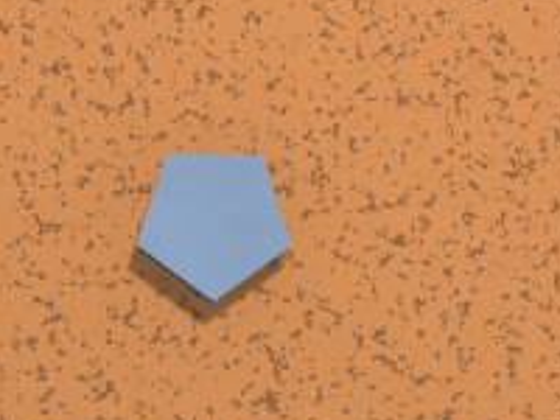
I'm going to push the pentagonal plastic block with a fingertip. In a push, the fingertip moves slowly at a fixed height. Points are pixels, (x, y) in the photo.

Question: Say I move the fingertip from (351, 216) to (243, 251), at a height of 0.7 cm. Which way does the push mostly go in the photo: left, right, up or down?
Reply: left

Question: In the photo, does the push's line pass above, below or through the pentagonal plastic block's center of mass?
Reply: Below it

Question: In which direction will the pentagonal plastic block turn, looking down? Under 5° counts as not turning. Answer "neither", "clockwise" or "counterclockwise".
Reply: clockwise
